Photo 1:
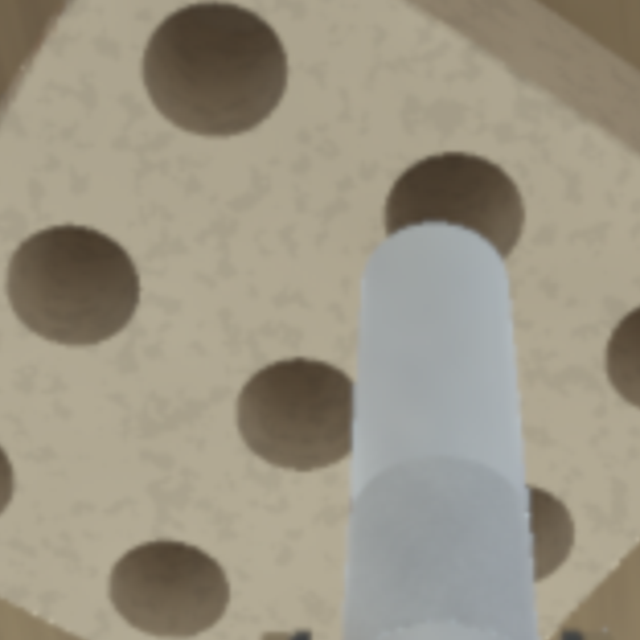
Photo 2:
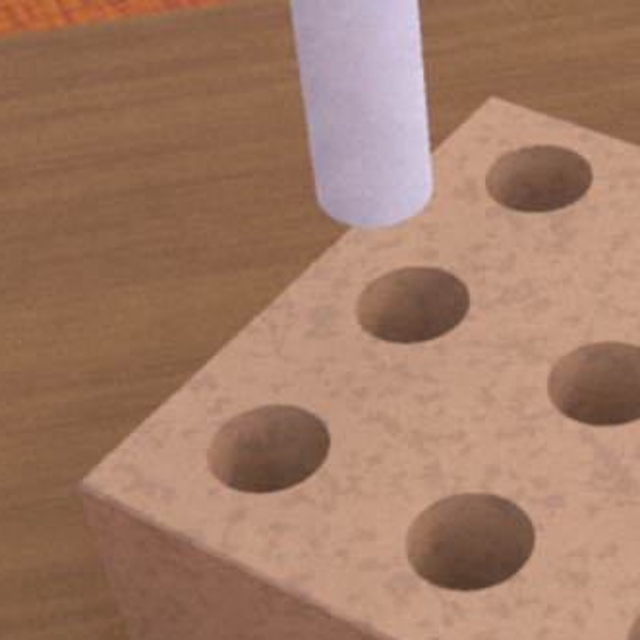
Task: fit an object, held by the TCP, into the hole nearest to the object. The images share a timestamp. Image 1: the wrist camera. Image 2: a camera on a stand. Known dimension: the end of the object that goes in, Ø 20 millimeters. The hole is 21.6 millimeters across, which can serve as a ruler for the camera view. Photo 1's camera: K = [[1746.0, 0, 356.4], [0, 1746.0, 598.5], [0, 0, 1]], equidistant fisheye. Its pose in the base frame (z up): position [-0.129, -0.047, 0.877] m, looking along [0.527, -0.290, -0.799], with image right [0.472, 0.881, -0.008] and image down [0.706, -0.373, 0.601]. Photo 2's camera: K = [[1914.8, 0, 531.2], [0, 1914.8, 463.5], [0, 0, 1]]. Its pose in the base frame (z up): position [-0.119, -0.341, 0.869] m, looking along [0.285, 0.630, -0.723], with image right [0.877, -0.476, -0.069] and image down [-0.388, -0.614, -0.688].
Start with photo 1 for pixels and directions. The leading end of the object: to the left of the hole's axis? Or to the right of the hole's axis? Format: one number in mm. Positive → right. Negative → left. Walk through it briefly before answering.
Tip at (434, 284), hole at (454, 216)
Gap along the axis ≈ 29.4 mm
Pushed straight in, it lands at (428, 198)
Its miss has a component of 23.7 px left
Scale that way ≈ 6.59 px/mm
Offset = 23.7 / 6.59 = 3.6 mm
=> -3.6
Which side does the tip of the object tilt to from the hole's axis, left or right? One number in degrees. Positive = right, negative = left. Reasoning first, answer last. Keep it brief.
Tip at (434, 284)
50 mm back along its center line: (438, 501)
If it were straight, that would be at (448, 485)
The difference has a component of 11.3 px left
At about 8.87 px/mm, that's 11.3 / 8.87 = 1.3 mm
Its tail end leans asin(1.3 / 50) = 1° that way, so its tip points right
=> 1
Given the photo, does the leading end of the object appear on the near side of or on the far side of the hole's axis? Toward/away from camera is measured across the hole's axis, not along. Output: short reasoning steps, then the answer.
Photo 1: tip at (434, 284), hole at (454, 216)
Photo 2: tip at (375, 193), hole at (412, 304)
Let g be the gap along the axis, d the offset away from photo 1's camera, and s the offset to the right in photo 1
s ≈ -3.6 mm
In photo 1 it looks 9.0 mm out along the axis: 0.42 g + 0.91 d + 0.01 s = 9.0
In photo 2 it looks 19.9 mm out along the axis: 0.75 g - 0.03 d + 0.66 s = 19.9
Solving: g = 29.6 mm, d = -3.7 mm
=> near side
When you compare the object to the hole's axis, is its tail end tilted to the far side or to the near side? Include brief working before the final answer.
Tip at (434, 284)
50 mm back along its center line: (438, 501)
If it were straight, that would be at (448, 485)
The difference has a component of 15.7 px to the far side
At about 7.39 px/mm, that's 15.7 / 7.39 = 2.1 mm
Its tail end leans asin(2.1 / 50) = 2° that way, so its tip points to the near side
=> far side
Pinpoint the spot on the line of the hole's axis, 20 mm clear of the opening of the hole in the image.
(459, 274)
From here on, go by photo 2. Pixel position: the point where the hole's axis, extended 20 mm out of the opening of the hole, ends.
(399, 220)
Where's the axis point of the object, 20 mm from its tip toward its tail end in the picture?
(364, 100)
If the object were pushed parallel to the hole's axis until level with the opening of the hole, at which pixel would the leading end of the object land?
(395, 319)
